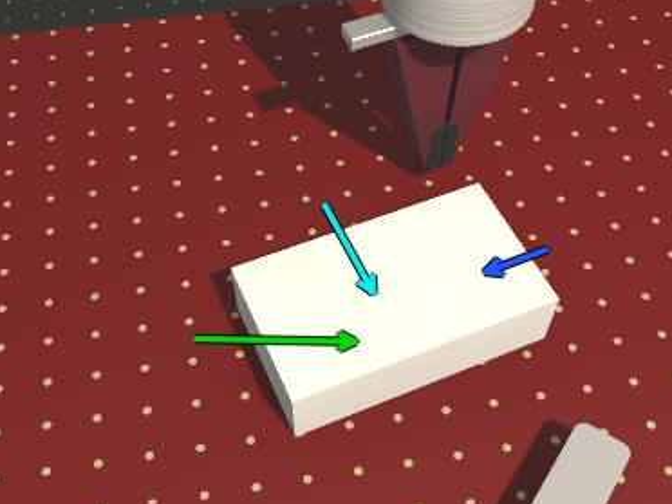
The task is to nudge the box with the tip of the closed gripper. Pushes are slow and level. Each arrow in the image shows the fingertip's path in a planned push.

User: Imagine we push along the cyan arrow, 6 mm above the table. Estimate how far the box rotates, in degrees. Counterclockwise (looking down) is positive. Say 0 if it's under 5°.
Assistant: 0
